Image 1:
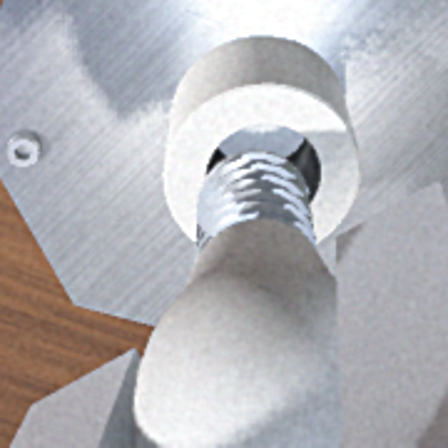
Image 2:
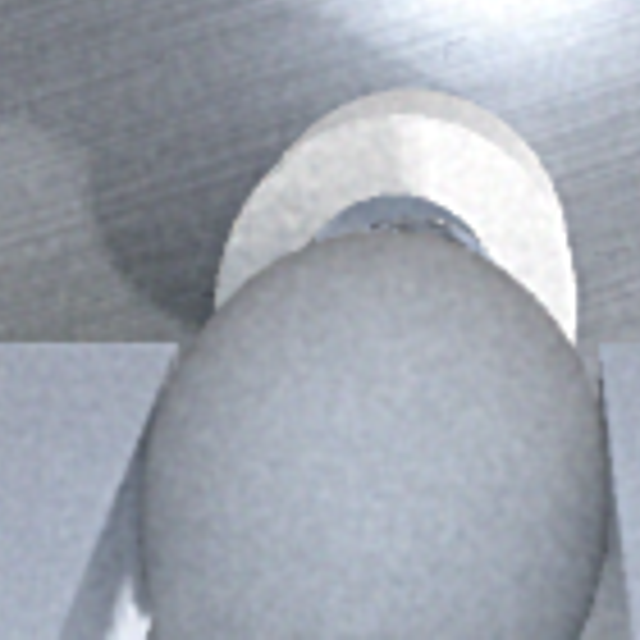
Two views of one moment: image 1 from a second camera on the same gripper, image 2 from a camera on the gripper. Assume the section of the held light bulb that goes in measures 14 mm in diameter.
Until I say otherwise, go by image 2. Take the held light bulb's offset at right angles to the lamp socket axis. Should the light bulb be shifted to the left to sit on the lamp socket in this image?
Yes
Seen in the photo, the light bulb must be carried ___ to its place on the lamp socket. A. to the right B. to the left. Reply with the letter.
B
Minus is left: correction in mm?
-1.6 mm
